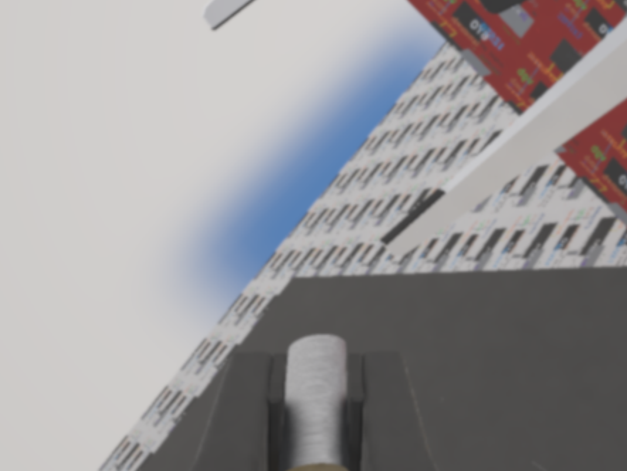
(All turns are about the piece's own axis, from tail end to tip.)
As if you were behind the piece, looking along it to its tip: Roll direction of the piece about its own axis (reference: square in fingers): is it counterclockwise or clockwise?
counterclockwise

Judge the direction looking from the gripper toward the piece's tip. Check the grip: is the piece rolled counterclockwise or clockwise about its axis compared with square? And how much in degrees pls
counterclockwise, 7°

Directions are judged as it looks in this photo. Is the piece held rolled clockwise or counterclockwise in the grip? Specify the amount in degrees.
counterclockwise, 7°

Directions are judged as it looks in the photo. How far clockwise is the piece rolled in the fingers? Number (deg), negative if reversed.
-7
